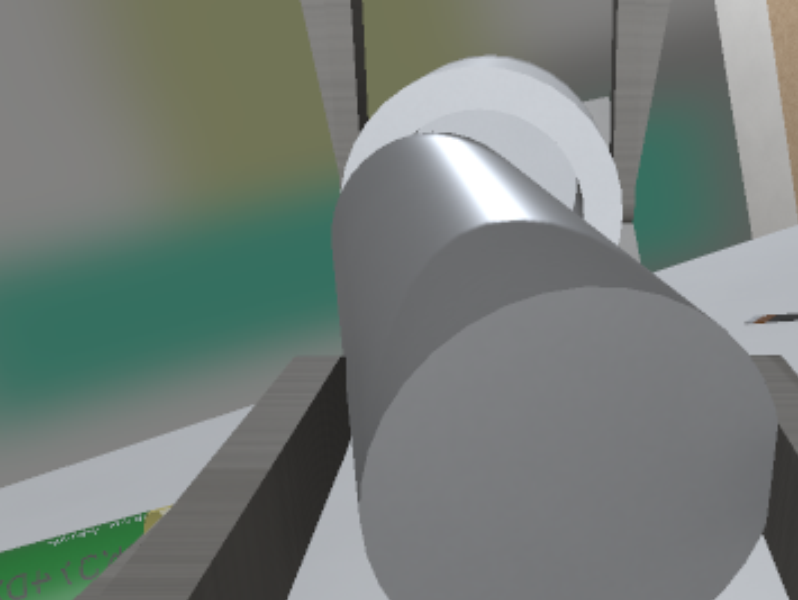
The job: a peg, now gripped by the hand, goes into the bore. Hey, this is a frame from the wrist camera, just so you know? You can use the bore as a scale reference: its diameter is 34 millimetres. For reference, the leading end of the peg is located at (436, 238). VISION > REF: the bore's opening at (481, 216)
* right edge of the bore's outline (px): (583, 216)
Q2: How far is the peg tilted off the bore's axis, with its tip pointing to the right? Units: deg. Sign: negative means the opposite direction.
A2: -13
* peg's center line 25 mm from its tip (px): (461, 283)
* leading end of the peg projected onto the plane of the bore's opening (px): (444, 221)
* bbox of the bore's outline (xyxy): [379, 110, 583, 313]
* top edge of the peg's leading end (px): (432, 132)
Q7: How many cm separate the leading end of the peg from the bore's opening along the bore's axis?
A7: Can't tell exactly when looking along the axis: probably 0.5 to 2.1 cm. A side view would settle it.
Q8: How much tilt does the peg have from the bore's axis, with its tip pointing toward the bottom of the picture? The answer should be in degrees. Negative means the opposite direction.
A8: 0
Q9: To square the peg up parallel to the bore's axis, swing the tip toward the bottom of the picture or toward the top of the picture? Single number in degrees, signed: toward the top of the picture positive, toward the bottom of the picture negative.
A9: 0
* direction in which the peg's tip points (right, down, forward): [-0.21, -0.39, 0.90]
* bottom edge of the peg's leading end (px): (440, 335)
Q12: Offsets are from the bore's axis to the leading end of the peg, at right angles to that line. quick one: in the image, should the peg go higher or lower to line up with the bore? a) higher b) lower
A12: a
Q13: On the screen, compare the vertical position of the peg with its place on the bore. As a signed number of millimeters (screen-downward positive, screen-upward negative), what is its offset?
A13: +1 mm
